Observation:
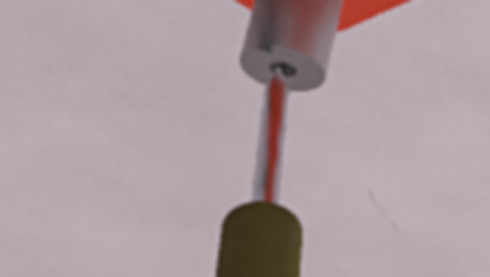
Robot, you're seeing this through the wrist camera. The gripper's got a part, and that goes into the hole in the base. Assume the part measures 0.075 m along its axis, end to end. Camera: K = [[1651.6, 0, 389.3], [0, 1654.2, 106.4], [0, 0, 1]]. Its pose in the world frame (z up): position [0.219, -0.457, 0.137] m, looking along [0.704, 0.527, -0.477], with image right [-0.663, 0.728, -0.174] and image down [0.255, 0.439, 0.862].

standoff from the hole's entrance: 2.1 mm
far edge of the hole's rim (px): [280, 76]
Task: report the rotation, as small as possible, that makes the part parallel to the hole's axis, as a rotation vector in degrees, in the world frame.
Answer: [-8, 22, 0]
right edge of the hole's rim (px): [296, 72]
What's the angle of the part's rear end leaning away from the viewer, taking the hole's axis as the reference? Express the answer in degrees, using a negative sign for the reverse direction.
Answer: -23
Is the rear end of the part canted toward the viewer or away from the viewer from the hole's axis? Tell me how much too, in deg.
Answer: toward, 23 deg
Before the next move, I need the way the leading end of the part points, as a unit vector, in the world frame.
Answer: [0.38, 0.14, -0.91]
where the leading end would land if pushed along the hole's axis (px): [282, 53]
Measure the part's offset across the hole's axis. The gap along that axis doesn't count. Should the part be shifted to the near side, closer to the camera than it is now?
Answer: No
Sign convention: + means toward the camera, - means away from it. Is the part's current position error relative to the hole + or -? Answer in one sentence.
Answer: The error is +.
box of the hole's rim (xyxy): [268, 61, 296, 76]
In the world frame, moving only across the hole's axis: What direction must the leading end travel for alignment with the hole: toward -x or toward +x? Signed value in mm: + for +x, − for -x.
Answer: 2.8
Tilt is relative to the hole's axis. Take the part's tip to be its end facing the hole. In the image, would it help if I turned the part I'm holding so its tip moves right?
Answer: Yes
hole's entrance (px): [282, 69]
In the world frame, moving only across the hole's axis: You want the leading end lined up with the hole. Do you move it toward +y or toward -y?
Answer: +y
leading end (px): [278, 69]
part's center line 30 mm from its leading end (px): [260, 251]
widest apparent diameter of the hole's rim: 29 px
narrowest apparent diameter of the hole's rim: 14 px
